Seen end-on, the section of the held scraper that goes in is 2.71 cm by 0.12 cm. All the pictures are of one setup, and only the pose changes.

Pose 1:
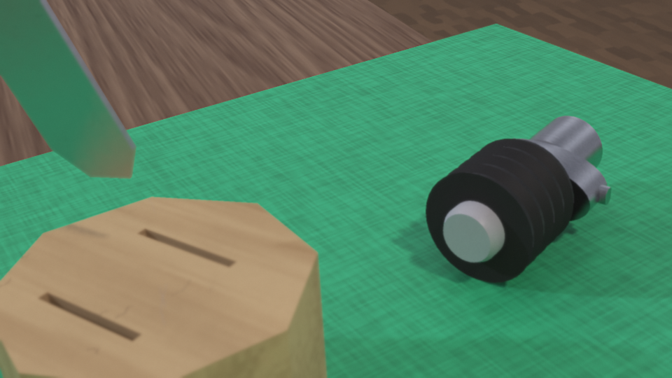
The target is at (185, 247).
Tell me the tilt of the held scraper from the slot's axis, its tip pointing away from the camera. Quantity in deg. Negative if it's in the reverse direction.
0
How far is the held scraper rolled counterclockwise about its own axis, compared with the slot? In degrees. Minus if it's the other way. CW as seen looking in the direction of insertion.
3
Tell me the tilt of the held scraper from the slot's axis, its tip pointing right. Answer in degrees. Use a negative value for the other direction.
19
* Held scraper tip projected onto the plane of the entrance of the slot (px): (125, 252)
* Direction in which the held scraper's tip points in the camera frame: [0.37, 0.76, 0.54]

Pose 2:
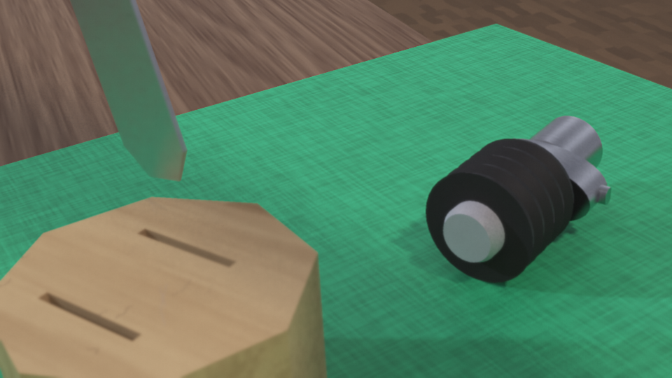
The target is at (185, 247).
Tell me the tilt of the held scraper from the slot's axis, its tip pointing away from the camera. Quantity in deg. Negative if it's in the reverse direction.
-11
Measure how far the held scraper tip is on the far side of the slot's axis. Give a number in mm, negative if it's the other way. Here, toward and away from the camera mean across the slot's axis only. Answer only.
16.6
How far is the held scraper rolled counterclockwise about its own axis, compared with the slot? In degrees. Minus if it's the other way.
-11
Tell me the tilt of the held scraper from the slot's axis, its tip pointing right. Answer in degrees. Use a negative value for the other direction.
10
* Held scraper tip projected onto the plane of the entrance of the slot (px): (170, 213)
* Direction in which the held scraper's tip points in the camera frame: [0.26, 0.90, 0.34]

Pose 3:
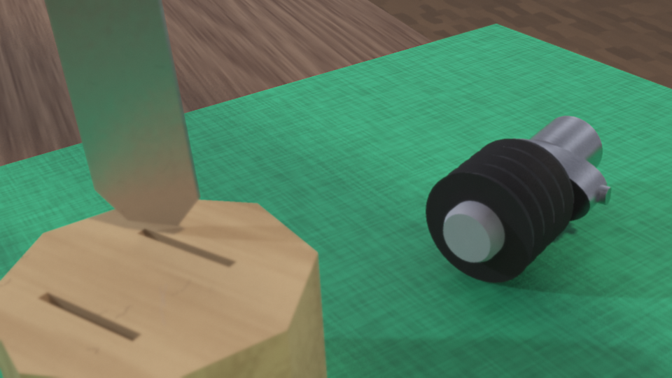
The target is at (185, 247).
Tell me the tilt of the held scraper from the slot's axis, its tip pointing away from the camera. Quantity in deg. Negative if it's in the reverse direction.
0
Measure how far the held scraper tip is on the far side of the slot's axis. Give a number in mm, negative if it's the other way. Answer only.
8.0
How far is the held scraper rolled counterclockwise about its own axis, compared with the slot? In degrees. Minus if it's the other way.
16
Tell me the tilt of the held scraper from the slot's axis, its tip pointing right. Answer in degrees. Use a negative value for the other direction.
3
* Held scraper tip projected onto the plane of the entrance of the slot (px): (155, 234)
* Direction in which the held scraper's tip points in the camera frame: [0.09, 0.86, 0.50]

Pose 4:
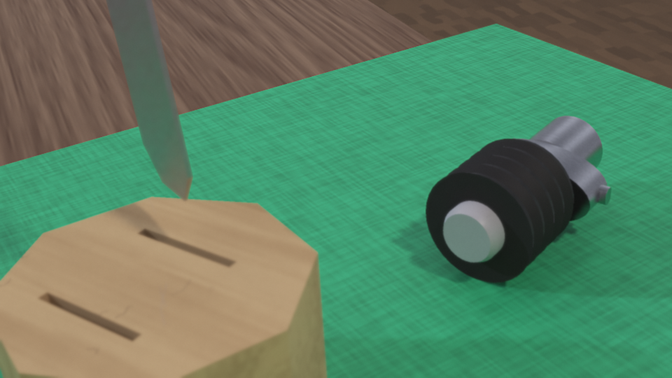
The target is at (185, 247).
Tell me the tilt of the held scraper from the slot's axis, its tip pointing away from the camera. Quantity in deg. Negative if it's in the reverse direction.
-4
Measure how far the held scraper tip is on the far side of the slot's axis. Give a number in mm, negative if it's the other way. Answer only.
3.0
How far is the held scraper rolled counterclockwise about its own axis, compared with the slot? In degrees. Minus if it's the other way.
-24
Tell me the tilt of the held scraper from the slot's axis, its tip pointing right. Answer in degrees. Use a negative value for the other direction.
4
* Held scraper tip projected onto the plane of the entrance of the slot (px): (182, 240)
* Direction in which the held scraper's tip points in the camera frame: [0.14, 0.89, 0.44]

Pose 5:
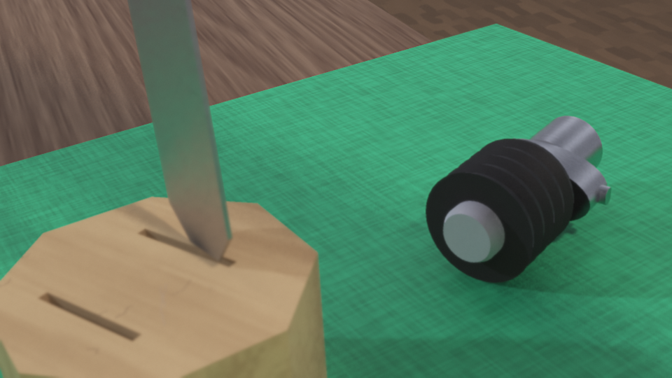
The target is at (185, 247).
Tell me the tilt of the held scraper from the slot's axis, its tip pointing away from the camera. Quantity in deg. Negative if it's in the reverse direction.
-5
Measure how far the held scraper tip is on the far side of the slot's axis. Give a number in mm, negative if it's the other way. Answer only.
-4.5
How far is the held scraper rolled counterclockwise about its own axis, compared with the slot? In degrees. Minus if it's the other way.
-19
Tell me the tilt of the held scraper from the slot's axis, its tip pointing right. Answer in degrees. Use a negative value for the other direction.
2
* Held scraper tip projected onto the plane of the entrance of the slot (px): (205, 254)
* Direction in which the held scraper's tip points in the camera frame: [0.11, 0.90, 0.42]
